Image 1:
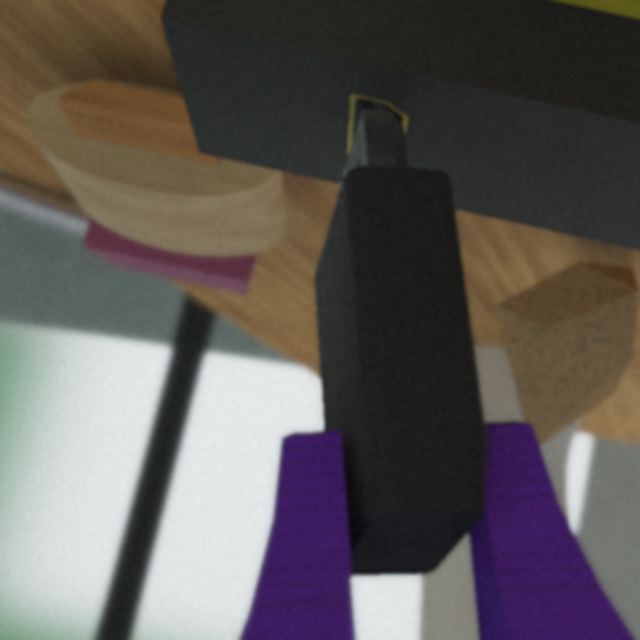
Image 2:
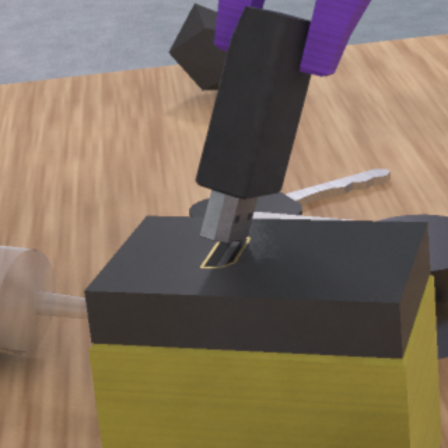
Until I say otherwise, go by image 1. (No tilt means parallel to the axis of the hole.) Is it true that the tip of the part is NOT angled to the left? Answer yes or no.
no
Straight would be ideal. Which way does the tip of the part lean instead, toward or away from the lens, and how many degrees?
Away from the lens, 18°
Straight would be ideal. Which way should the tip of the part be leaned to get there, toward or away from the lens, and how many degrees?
Toward the lens, 18°
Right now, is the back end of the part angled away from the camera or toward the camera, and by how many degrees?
Toward the camera, 18 degrees
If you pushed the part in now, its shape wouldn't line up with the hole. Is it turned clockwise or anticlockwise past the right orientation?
It's turned clockwise past it.
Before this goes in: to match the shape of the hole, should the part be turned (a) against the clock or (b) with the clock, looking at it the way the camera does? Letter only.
a
